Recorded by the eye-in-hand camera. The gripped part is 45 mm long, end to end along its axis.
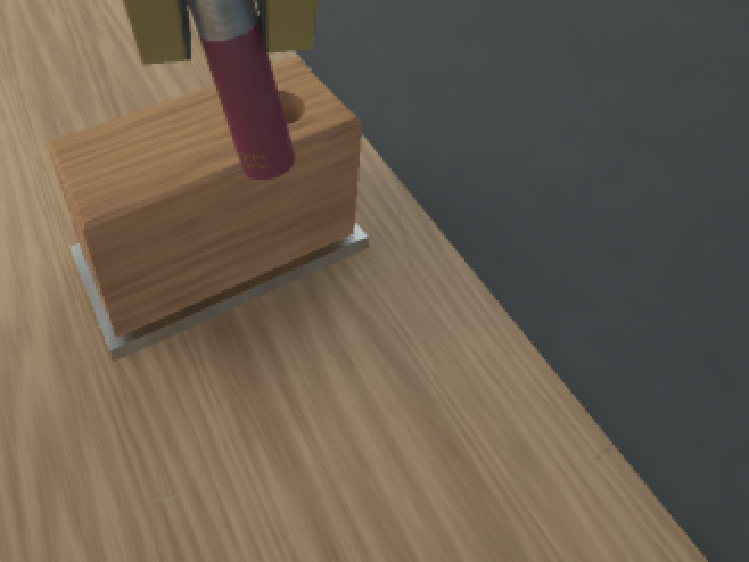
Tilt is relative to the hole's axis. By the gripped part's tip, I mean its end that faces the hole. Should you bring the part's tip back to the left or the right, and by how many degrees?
The left, 11°

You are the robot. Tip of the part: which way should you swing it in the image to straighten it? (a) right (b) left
b

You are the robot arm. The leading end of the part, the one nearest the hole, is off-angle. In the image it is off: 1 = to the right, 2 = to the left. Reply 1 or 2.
1

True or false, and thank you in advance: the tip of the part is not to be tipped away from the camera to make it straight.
False

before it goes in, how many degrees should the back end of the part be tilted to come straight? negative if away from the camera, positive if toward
+4°

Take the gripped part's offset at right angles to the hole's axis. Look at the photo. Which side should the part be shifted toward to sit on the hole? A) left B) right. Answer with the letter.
B

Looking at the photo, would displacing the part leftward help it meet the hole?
No

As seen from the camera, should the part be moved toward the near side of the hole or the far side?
far

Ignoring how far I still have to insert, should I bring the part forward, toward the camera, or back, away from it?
I should bring it back.

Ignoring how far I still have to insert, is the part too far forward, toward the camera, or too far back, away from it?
It's too far forward.
